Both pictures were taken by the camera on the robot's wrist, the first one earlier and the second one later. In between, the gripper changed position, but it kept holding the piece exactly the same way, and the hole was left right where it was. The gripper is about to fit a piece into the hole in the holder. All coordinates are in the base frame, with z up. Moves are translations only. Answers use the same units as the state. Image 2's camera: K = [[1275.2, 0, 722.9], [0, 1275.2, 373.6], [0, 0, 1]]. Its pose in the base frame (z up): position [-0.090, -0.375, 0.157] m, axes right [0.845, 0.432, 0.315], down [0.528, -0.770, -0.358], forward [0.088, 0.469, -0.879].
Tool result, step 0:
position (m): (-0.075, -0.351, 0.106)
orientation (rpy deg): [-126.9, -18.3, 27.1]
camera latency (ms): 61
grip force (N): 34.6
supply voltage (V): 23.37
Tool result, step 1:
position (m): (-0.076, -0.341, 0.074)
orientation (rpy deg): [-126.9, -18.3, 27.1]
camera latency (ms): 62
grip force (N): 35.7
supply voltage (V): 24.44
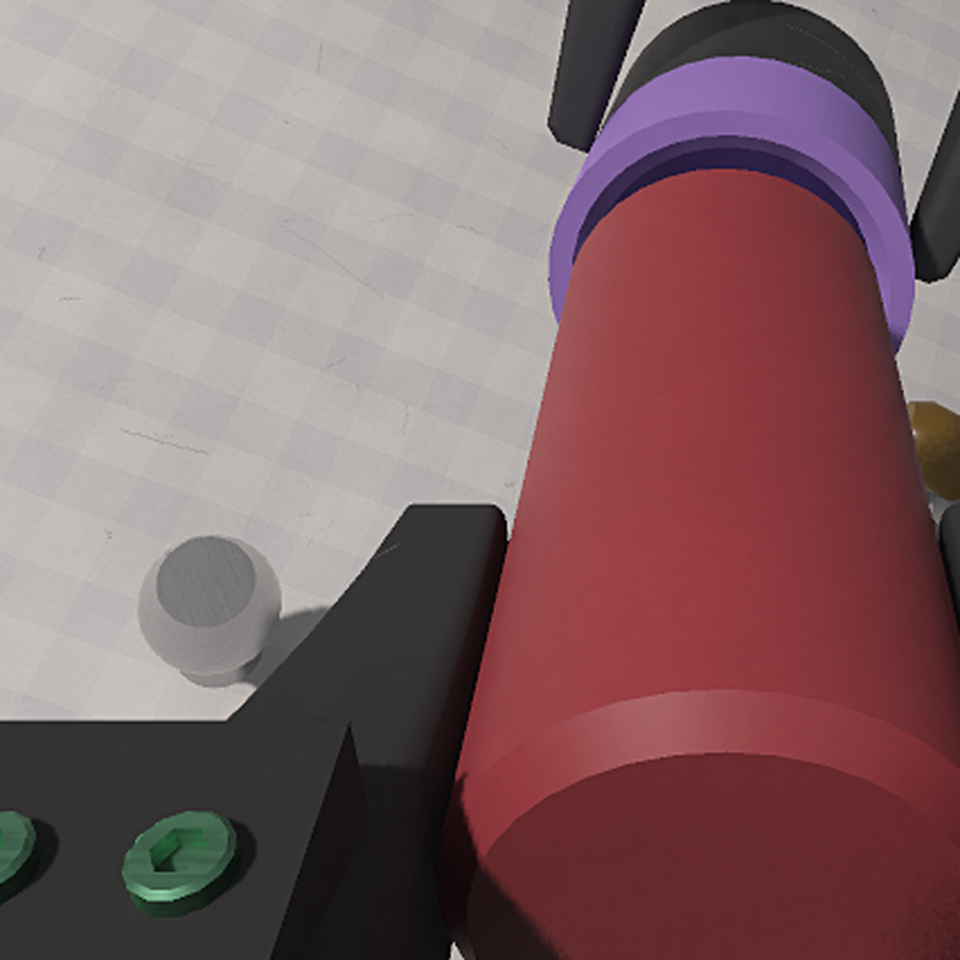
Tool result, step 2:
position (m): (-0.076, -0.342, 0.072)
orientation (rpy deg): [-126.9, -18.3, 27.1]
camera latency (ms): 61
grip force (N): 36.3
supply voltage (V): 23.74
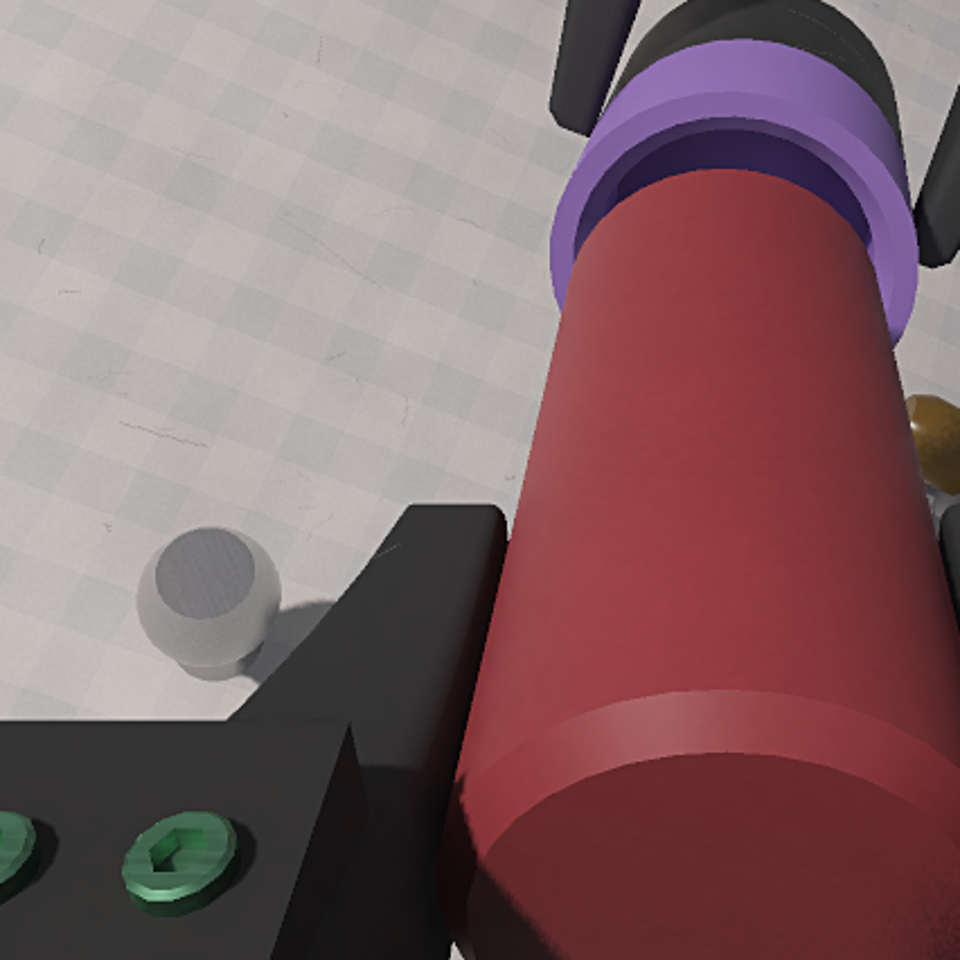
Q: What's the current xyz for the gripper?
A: (-0.076, -0.342, 0.072)

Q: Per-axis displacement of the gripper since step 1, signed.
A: (0.000, -0.001, -0.002)

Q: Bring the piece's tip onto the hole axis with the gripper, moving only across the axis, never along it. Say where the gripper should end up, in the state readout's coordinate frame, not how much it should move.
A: (-0.075, -0.343, 0.070)
